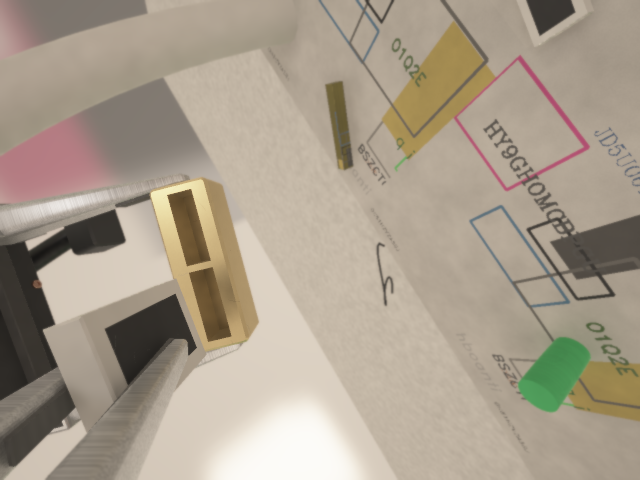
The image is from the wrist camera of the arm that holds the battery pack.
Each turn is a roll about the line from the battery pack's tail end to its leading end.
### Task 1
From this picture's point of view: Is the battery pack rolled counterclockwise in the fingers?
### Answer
Yes
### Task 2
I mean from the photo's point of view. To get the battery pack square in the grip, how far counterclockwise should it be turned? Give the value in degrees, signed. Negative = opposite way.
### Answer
-21
